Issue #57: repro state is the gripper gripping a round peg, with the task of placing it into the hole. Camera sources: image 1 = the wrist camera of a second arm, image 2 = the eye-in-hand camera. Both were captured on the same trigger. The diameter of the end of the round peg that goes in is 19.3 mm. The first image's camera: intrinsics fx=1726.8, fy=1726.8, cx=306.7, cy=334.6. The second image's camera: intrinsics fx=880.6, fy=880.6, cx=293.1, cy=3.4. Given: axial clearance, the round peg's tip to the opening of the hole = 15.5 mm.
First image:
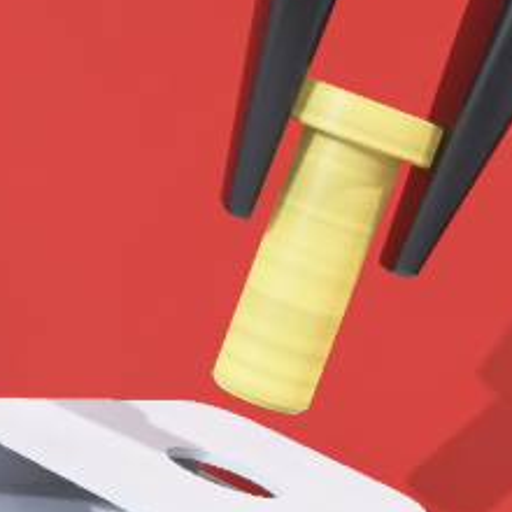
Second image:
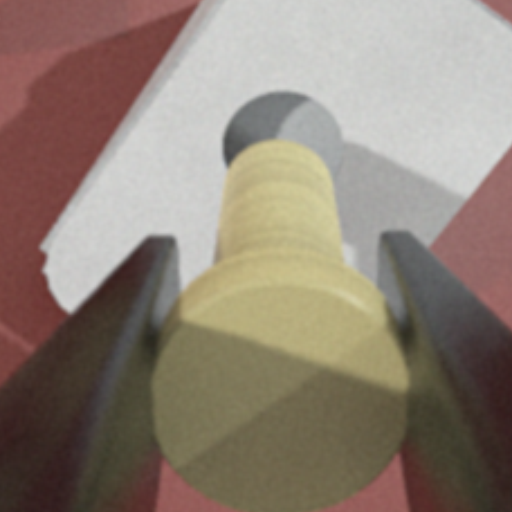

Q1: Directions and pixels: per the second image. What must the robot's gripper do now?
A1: It's lined up and straight, so push it straight in.
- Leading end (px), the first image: x=257, y=396
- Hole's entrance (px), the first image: x=224, y=472
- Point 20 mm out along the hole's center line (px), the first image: x=261, y=374
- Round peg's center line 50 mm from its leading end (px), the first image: x=351, y=148
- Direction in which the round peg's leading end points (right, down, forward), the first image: [-0.35, 0.93, 0.13]
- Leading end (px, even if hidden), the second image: x=277, y=188
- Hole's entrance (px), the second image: x=282, y=150
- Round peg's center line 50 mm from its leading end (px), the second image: x=280, y=353
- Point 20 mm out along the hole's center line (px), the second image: x=284, y=191
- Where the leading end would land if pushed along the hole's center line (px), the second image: x=277, y=156
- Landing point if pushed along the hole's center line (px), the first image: x=229, y=472

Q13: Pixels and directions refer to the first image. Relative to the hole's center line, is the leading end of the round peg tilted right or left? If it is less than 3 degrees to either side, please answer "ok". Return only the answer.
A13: ok
